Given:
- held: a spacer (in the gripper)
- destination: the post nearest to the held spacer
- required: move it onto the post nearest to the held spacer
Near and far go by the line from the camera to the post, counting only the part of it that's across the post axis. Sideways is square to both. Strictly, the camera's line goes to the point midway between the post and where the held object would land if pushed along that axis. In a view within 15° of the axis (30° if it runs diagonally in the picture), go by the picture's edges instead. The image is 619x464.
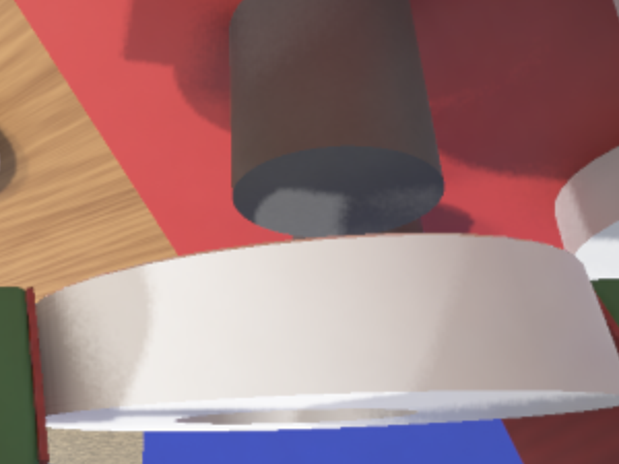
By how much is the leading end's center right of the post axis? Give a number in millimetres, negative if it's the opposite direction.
-7.5
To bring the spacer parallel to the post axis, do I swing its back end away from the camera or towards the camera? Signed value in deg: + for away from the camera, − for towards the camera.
-10
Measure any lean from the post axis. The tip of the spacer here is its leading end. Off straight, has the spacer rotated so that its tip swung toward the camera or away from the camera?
Toward the camera
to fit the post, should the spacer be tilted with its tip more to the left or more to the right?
right
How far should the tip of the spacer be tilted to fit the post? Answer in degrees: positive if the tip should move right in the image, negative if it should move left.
+7°
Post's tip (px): (331, 196)
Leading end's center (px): (267, 308)
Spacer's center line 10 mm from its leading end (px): (285, 401)
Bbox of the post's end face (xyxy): [232, 146, 443, 237]
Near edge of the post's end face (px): (332, 146)
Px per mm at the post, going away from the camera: 4.1
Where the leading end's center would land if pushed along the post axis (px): (262, 190)
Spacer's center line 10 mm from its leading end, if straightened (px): (271, 398)
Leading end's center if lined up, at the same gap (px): (343, 317)
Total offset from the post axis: 7.8 mm
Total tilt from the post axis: 13°
